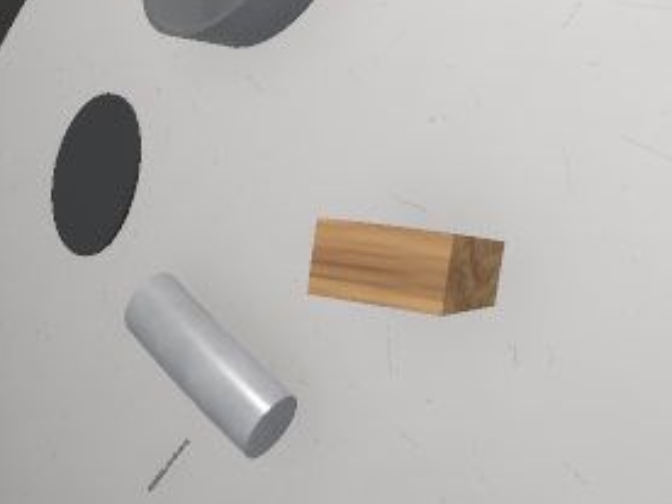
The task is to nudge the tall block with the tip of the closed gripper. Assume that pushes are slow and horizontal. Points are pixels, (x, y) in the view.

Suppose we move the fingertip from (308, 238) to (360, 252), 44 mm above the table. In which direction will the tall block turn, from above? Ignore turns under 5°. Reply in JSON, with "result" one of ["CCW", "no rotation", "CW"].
{"result": "no rotation"}
